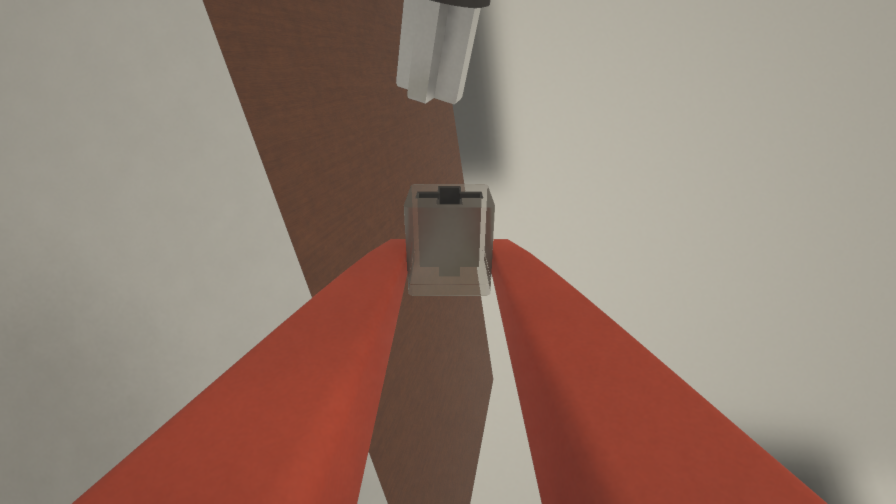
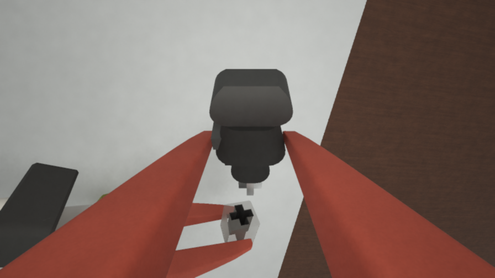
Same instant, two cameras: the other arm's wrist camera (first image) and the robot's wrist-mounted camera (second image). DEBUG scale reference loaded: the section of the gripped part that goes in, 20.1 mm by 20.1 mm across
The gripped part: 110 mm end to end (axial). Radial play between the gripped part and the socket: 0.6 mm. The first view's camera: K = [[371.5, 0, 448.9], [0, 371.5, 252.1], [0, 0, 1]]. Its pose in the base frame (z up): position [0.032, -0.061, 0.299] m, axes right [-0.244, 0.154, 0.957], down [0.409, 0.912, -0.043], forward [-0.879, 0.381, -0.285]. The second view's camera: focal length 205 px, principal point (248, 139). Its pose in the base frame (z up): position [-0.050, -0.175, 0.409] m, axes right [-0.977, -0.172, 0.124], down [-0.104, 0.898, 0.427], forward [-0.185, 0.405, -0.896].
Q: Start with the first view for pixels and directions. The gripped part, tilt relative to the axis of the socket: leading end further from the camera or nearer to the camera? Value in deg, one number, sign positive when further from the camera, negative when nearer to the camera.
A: 16
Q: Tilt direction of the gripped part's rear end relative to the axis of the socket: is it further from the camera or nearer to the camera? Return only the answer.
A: nearer
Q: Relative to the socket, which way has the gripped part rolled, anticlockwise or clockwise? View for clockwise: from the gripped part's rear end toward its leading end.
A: clockwise
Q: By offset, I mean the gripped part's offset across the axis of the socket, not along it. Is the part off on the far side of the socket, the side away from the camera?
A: Yes
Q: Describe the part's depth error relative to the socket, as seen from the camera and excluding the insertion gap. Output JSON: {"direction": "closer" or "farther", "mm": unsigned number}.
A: {"direction": "farther", "mm": 4.7}
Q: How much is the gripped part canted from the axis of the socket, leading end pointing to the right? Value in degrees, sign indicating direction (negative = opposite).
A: -11
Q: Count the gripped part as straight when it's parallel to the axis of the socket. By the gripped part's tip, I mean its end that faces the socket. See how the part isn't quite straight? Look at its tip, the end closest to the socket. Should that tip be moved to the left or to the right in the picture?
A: Right
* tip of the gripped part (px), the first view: (428, 93)
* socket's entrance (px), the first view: (449, 194)
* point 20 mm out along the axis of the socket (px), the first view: (449, 133)
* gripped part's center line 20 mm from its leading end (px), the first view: (439, 20)
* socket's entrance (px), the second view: (241, 214)
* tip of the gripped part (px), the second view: (250, 185)
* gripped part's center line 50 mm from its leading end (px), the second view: (250, 151)
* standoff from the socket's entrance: 31.5 mm
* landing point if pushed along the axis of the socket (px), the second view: (243, 208)
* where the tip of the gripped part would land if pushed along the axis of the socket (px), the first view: (431, 190)
